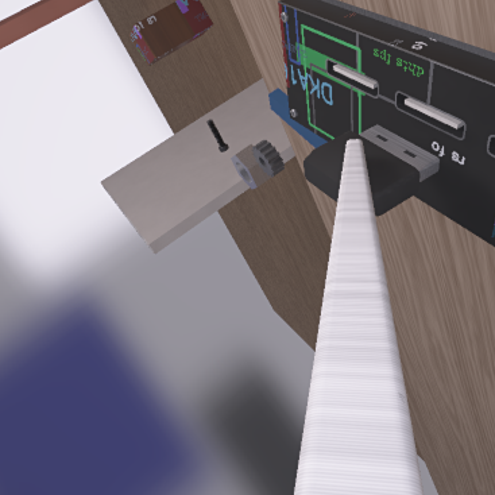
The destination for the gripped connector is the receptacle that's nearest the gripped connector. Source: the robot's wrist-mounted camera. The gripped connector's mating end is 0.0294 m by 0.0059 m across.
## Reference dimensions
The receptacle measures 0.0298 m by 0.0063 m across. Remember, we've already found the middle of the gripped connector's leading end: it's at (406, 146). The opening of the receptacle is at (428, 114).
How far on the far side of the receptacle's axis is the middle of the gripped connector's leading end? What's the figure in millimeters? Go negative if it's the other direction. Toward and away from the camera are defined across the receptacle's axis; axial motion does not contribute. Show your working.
Leading end at (406, 146), receptacle at (428, 114)
Gap along the axis ≈ 11.0 mm
Pushed straight in, it lands at (428, 134)
Its miss has a component of 9.8 px away from the camera
Scale that way ≈ 1.97 px/mm
Offset = 9.8 / 1.97 = 5.0 mm
So: 5.0
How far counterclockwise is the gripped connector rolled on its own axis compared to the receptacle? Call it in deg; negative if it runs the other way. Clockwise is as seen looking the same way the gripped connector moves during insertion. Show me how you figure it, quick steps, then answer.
Across its leading end, its midline runs from (376, 130) to (439, 165)
Matched to the receptacle, that would run from (376, 130) to (439, 165)
So it's rolled about 0°
So: 0
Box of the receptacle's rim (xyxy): [396, 91, 464, 139]
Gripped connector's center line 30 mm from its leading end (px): (339, 184)
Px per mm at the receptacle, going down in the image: 2.9
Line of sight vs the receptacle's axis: 49 degrees
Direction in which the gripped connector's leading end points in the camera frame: [0.82, -0.44, 0.38]
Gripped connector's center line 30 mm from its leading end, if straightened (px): (339, 184)
